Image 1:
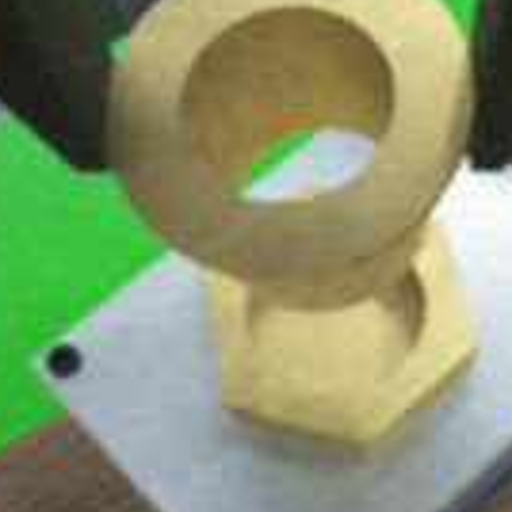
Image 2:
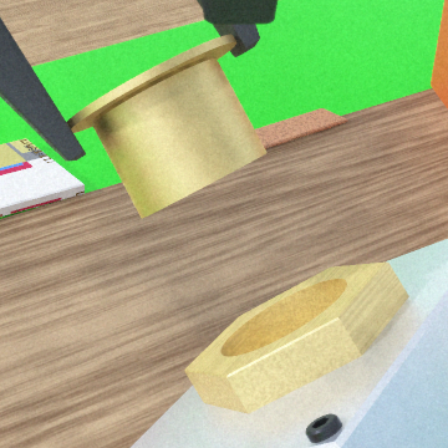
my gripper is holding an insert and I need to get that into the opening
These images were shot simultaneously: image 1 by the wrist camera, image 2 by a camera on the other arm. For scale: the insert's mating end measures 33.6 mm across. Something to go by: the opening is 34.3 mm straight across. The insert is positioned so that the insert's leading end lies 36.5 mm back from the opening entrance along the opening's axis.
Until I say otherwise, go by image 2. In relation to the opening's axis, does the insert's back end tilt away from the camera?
Yes
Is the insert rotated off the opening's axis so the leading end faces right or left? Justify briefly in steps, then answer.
Leading end at (203, 185)
20 mm back along its center line: (164, 111)
If it were straight, that would be at (160, 113)
The difference has a component of 4.6 px right
At about 4.22 px/mm, that's 4.6 / 4.22 = 1.1 mm
Its back end leans asin(1.1 / 20) = 3° that way, so its leading end points left
Answer: Left
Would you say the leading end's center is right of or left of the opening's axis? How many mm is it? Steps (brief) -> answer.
Leading end at (203, 185), opening at (282, 316)
Gap along the axis ≈ 36.5 mm
Pushed straight in, it lands at (283, 316)
Its miss has a component of 0.2 px right
Scale that way ≈ 4.21 px/mm
Offset = 0.2 / 4.21 = 0.0 mm
Answer: 0.0 mm
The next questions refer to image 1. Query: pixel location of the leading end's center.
(319, 207)
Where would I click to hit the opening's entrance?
(335, 307)
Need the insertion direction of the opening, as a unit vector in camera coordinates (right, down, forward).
[0.02, 0.31, 0.95]
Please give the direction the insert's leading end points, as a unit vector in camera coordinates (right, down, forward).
[0.09, 0.25, 0.96]
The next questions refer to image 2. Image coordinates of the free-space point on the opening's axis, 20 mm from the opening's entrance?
(239, 245)
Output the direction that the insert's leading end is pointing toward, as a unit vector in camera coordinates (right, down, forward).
[0.47, 0.88, -0.05]
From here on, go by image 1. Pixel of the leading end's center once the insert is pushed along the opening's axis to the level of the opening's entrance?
(335, 307)
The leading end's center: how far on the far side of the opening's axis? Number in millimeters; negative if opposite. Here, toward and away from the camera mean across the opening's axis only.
-0.1
